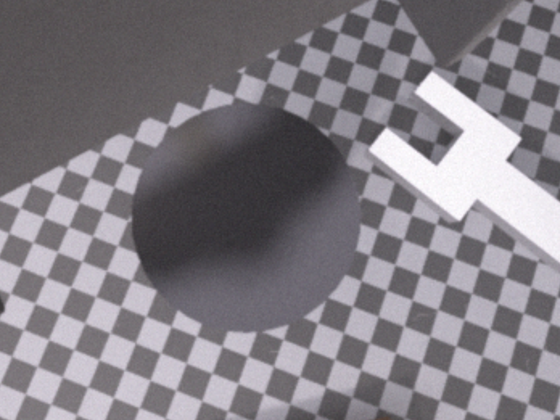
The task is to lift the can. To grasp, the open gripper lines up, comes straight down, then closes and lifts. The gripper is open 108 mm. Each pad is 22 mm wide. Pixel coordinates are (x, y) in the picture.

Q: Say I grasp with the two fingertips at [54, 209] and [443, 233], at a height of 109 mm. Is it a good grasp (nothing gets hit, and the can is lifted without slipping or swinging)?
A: Yes.
